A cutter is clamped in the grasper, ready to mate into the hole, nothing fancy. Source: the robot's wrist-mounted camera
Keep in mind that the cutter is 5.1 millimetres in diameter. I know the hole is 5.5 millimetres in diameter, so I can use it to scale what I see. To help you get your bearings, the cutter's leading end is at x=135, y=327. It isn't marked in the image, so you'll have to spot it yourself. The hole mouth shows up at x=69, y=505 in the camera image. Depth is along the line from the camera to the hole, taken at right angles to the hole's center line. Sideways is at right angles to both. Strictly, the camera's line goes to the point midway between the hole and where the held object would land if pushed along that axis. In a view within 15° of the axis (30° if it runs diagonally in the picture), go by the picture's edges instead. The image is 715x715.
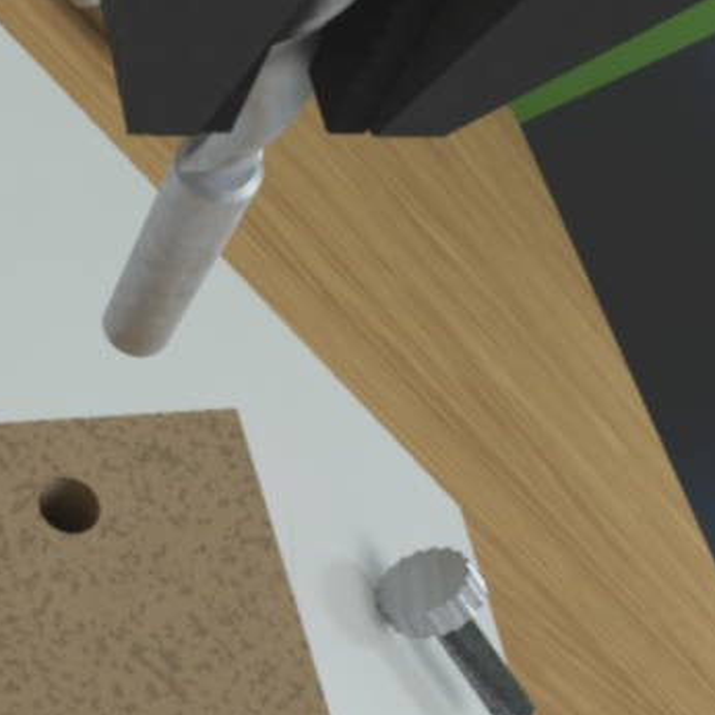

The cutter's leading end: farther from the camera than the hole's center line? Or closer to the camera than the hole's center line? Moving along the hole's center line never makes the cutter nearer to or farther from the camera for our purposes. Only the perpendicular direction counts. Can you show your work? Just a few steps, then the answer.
Leading end at x=135, y=327, hole at x=69, y=505
Gap along the axis ≈ 27.2 mm
Pushed straight in, it lands at x=66, y=481
Its miss has a component of 20.4 px farther from the camera
Scale that way ≈ 9.81 px/mm
Offset = 20.4 / 9.81 = 2.1 mm
=> farther

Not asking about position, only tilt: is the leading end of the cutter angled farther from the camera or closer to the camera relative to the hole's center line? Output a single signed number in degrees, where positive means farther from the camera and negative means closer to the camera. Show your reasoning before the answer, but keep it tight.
If it were straight, the cutter would be seen about 34° from end-on
It's seen about 25° from end-on
Its back end leans 34 - 25 = 9° closer to the camera, so its leading end points farther from the camera
=> 9
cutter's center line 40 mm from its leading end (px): x=286, y=31
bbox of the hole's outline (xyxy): [38, 477, 100, 534]
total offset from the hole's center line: 2.3 mm
